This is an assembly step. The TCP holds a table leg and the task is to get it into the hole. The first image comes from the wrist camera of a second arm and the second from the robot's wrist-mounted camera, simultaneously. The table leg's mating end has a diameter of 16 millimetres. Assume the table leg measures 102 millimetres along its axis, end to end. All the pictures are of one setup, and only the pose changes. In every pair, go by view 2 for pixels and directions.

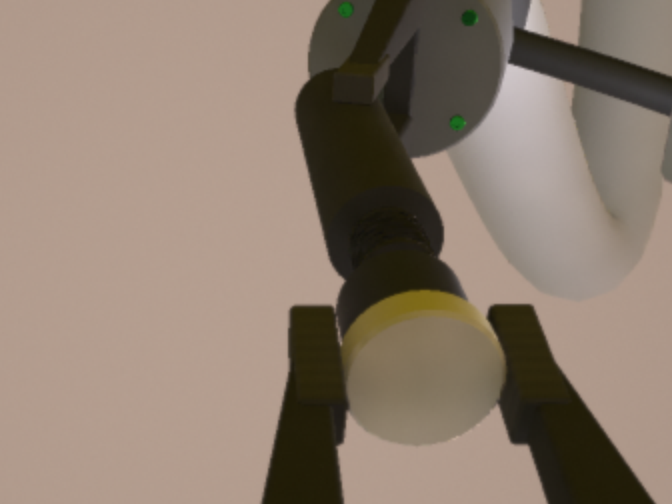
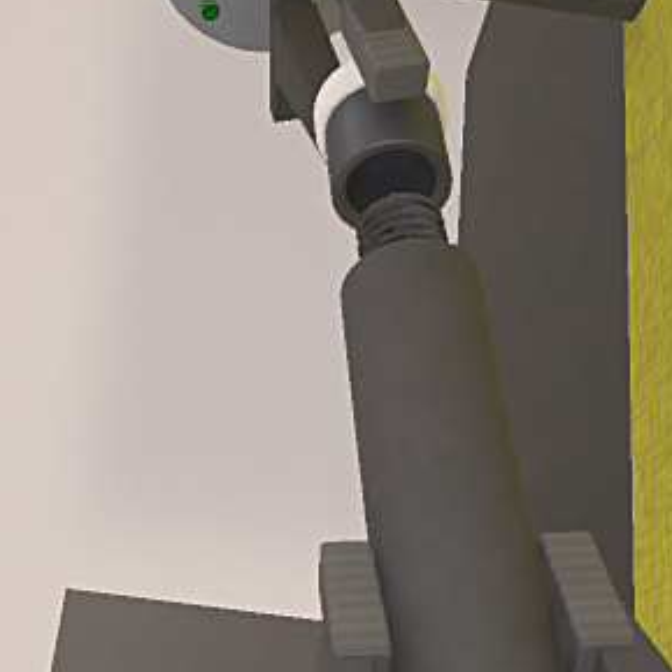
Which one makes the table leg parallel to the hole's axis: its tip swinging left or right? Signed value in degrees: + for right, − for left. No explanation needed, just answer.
0
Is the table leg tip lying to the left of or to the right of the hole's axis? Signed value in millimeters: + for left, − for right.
-0.4
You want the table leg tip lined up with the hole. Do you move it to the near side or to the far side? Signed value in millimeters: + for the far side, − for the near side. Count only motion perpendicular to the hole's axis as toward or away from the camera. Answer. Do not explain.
1.7
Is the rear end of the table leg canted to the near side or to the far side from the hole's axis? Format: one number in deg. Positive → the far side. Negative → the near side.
1
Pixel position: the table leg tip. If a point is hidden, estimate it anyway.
[399, 224]
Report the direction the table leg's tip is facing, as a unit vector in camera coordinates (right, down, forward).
[-0.04, -0.84, 0.53]

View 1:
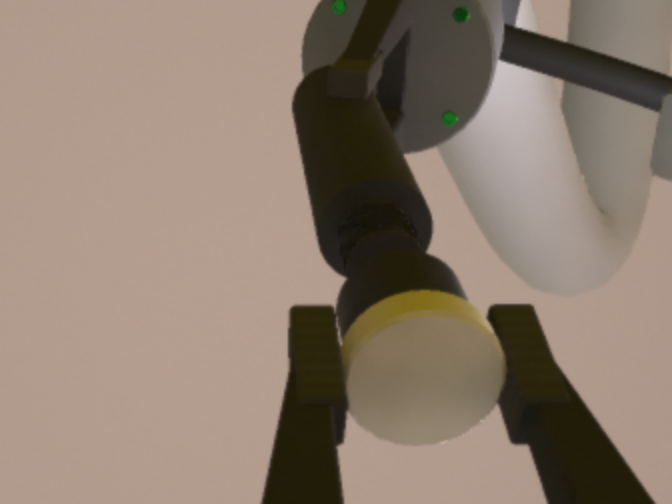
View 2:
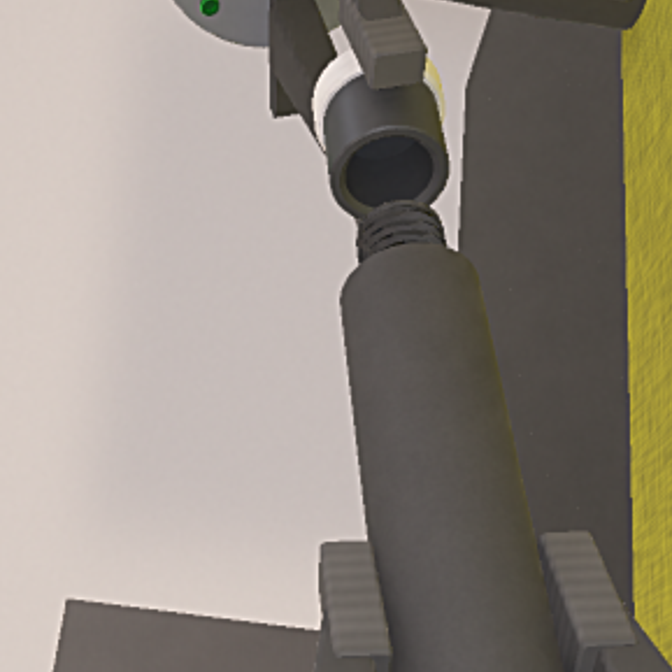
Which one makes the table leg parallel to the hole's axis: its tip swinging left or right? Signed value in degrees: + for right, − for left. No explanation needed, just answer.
0
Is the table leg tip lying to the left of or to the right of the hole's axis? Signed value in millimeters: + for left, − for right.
0.0
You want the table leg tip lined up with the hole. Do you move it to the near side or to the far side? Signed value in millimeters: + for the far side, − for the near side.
0.0
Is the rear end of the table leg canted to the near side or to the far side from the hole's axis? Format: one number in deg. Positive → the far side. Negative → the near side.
0
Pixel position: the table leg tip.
[398, 231]
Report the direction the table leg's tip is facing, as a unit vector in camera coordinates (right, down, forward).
[-0.04, -0.83, 0.55]
